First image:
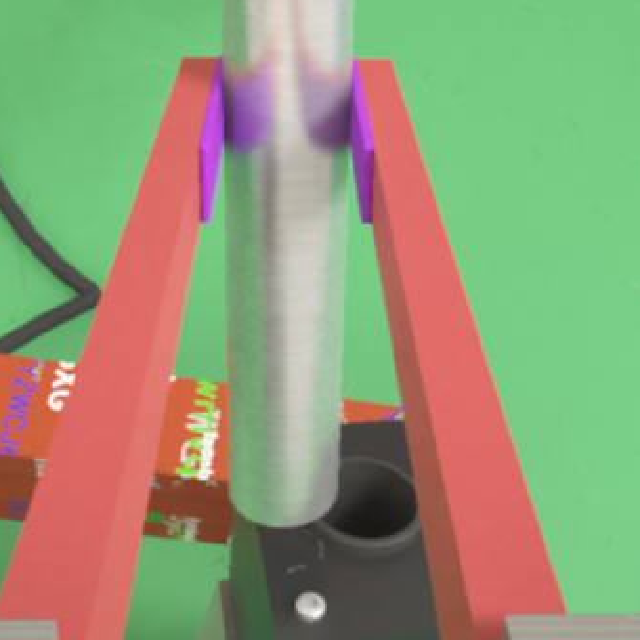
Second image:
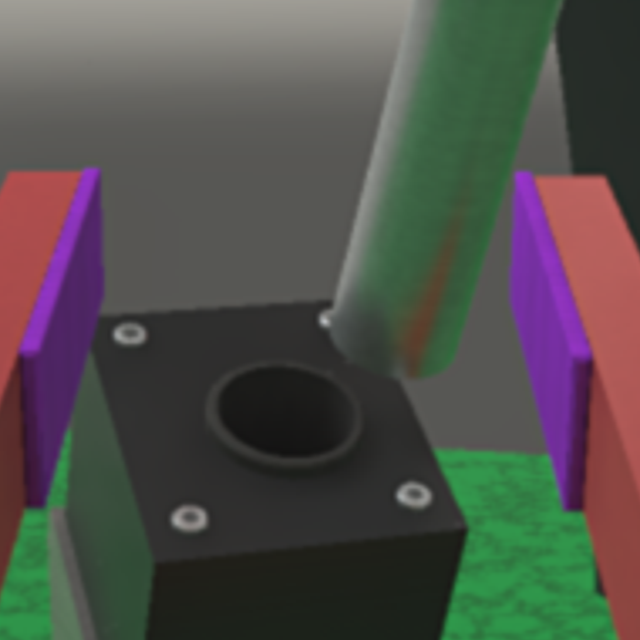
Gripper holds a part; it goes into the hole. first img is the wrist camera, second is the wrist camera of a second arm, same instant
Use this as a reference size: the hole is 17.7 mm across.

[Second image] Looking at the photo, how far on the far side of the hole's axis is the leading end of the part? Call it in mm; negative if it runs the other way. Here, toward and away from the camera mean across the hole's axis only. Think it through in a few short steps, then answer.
The second image: leading end at [392, 337], hole at [286, 411]
The first image: leading end at [283, 486], hole at [363, 497]
Let g be the gap along the axis, d the offset away from the second image's camera, and s the offset to the right in the second image
s ≈ 11.5 mm
In the second image it looks 11.4 mm out along the axis: 0.76 g + 0.65 d - 0.02 s = 11.4
In the first image it looks -0.2 mm out along the axis: 0.75 g - 0.65 d + 0.05 s = -0.2
Solving: g = 7.2 mm, d = 9.5 mm
Final answer: 9.5
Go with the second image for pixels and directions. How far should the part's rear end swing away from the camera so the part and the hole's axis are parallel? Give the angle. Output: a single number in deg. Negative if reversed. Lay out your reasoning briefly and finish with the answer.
If it were straight, the part would be seen about 52° from end-on
It's seen about 54° from end-on
Its rear end leans 54 - 52 = 2° away from the camera, so its leading end points towards the camera
Final answer: -2
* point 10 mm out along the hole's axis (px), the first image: [369, 446]
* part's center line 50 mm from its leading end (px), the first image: [286, 188]
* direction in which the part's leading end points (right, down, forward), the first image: [-0.02, 0.94, 0.35]
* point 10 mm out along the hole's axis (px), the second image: [296, 350]
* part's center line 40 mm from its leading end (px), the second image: [467, 71]
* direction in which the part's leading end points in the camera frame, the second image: [-0.21, 0.79, 0.57]
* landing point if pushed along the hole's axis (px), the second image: [384, 380]
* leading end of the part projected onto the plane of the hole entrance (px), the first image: [280, 523]
